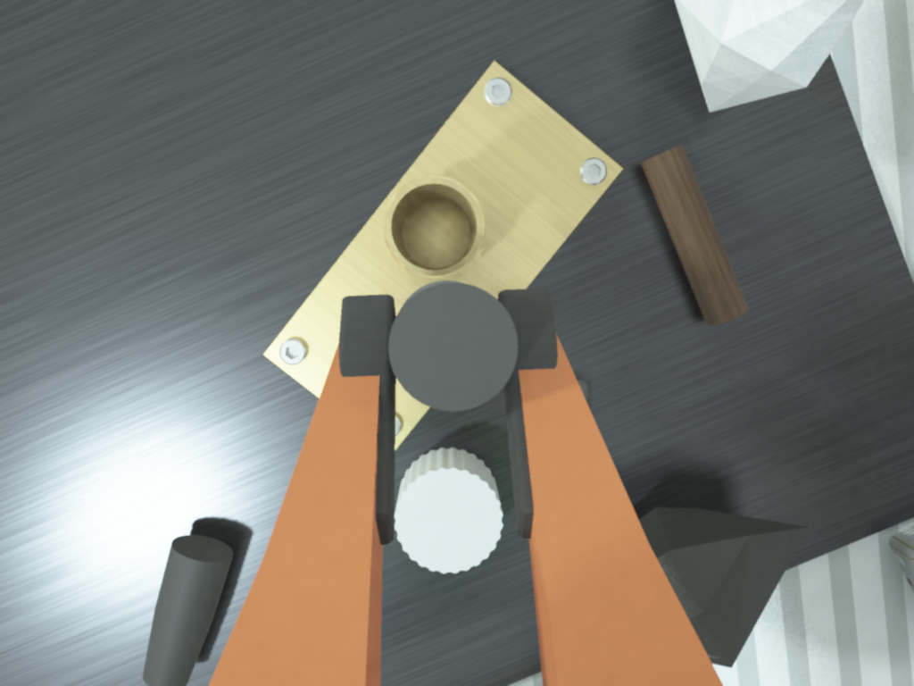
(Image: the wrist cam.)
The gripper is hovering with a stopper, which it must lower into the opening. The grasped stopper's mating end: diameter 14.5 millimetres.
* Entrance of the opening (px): (434, 227)
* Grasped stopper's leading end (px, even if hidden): (441, 320)
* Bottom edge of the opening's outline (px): (434, 270)
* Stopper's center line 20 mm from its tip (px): (447, 333)
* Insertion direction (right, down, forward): [-0.02, -0.10, 0.99]
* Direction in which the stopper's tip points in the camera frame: [-0.06, -0.12, 0.99]

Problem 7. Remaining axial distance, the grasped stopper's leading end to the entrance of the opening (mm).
Can't tell exactly when looking along the axis: about 7 to 22 mm. A side view would settle it.
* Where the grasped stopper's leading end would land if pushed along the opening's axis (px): (442, 316)

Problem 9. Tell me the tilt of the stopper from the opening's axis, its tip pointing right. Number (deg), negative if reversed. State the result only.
-2

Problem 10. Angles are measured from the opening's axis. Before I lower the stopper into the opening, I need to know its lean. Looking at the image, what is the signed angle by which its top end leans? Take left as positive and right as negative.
-2°

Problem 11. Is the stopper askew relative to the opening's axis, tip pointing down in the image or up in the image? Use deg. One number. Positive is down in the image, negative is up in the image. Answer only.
-1

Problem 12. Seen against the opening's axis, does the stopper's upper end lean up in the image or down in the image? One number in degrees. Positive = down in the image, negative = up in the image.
1

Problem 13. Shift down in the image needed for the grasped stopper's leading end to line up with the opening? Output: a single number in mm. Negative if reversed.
-16

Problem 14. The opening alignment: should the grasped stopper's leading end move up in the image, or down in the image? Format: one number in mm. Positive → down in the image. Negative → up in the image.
-16
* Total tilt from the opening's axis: 3°
